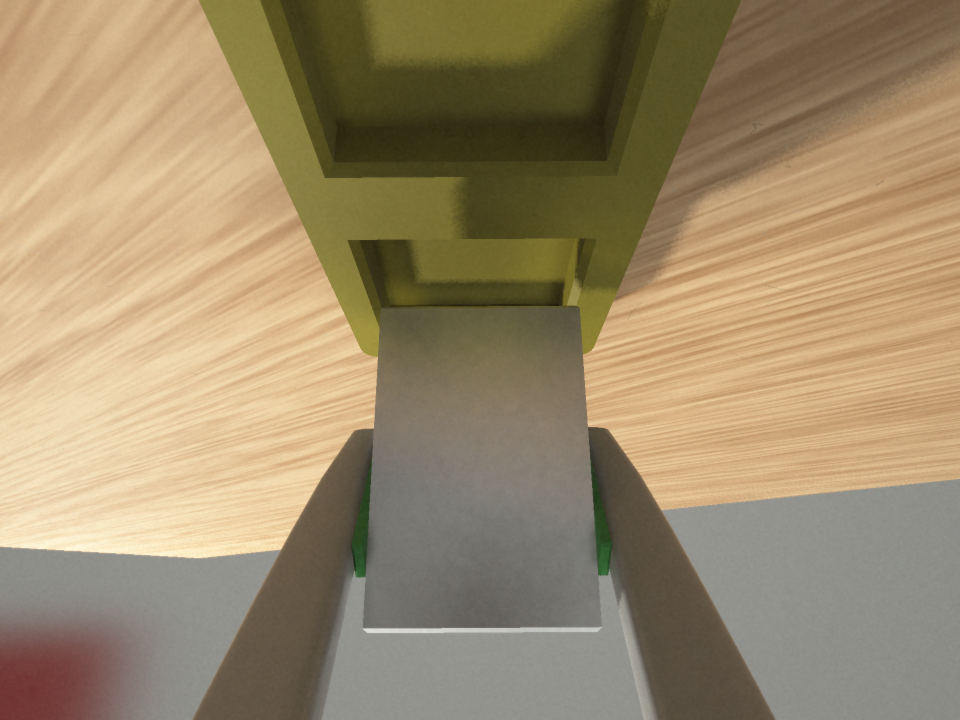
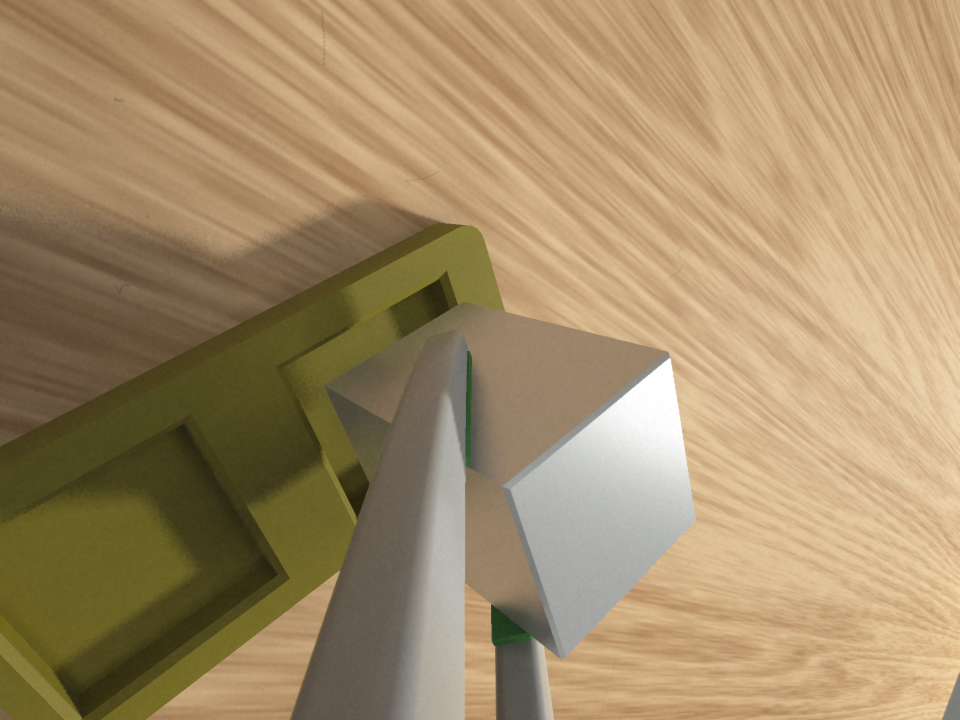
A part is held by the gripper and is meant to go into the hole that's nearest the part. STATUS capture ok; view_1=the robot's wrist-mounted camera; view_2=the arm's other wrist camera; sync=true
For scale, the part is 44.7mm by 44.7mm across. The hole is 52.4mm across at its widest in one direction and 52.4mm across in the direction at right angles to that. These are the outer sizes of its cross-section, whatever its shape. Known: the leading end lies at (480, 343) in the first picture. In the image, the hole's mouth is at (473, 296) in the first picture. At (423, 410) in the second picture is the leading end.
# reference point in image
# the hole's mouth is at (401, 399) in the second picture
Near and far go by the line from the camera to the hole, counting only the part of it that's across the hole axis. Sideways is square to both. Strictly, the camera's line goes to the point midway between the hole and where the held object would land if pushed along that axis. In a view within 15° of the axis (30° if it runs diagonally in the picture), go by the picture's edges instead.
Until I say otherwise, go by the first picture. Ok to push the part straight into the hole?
Yes. It's lined up and straight, so guide it straight in.
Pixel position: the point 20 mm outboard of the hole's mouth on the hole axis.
(473, 366)
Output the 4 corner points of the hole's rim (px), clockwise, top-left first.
(357, 244), (586, 243), (560, 334), (388, 336)
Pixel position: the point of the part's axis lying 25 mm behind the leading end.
(481, 438)
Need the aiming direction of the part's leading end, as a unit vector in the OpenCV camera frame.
[-0.01, -0.93, 0.36]
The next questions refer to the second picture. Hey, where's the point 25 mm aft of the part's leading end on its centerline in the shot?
(480, 438)
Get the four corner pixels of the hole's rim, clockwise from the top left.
(285, 369), (443, 279), (491, 423), (359, 519)
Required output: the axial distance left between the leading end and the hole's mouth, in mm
14.1
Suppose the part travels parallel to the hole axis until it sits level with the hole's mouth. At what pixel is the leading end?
(396, 397)
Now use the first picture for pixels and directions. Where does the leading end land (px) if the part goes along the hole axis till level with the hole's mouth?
(480, 294)
